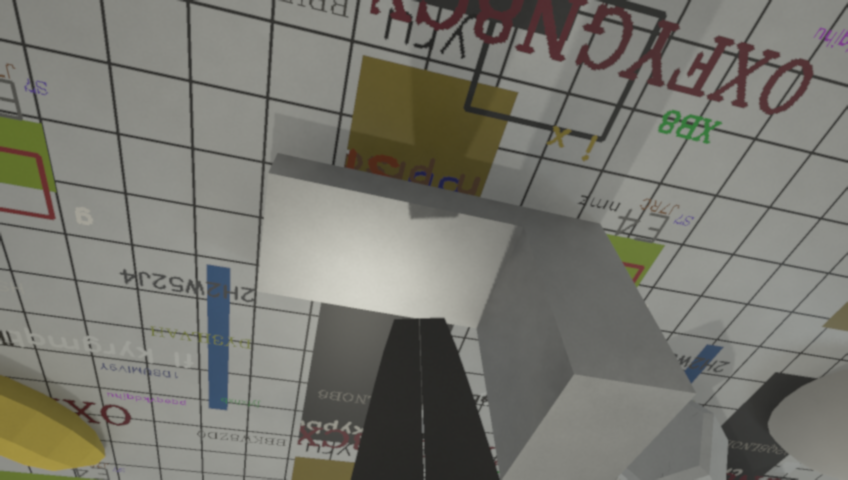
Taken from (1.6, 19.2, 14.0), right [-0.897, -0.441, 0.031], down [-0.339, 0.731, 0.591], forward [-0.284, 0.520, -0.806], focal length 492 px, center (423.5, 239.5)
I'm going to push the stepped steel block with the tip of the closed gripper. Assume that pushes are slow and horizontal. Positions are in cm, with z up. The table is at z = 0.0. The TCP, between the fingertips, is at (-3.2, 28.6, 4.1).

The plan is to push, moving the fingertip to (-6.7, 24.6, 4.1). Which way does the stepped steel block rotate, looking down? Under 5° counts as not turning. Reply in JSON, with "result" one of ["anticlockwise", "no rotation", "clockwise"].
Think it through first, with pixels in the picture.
The push goes from (419, 332) to (602, 273).
In the picture, it goes mostly right.
The center of mass is at (499, 307). Projected to the push's height, it's at (506, 341).
The push's line passes above the center of mass.
Pushing right, above the center of mass, turns it clockwise.
Answer: {"result": "clockwise"}

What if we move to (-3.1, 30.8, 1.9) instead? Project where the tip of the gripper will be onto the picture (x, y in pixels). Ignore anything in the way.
(386, 325)

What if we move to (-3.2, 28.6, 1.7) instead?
(418, 278)

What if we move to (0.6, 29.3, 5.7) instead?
(271, 353)

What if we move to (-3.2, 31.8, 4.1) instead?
(376, 395)

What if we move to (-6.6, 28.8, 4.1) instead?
(515, 365)
